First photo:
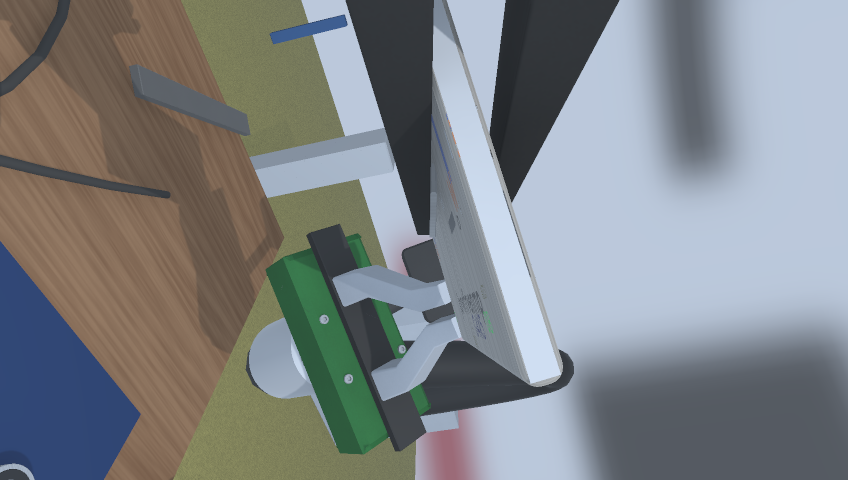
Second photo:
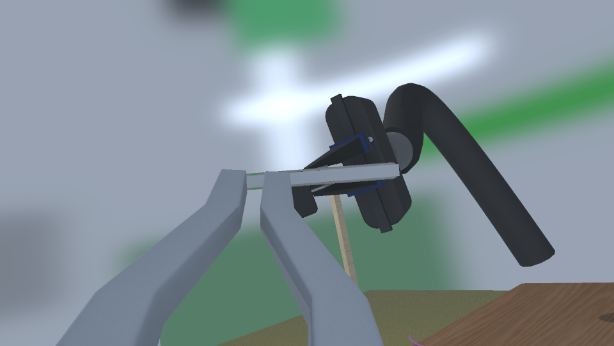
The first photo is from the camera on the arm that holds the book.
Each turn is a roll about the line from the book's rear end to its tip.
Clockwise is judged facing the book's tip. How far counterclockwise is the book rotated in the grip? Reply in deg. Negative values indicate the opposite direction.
-16
